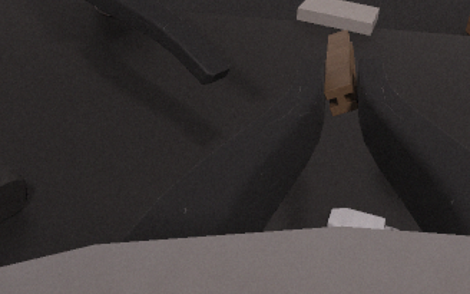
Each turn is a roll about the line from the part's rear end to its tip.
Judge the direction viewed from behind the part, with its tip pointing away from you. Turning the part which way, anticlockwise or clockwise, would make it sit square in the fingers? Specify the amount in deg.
clockwise, 18°
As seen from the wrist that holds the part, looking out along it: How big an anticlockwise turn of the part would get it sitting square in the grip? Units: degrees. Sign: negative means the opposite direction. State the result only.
-18
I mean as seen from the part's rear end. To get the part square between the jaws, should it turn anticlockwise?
no
